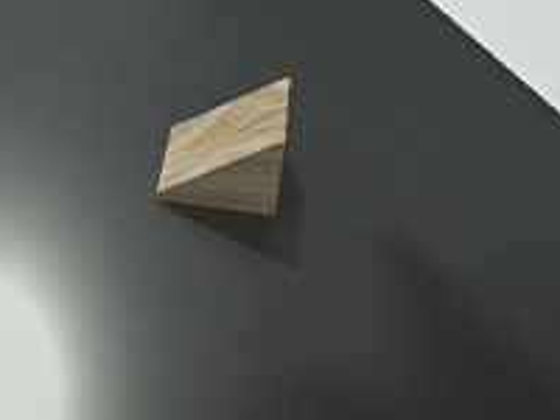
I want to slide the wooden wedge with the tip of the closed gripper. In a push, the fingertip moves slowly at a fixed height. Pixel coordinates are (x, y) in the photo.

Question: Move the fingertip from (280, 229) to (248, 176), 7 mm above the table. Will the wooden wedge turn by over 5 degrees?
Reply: No.
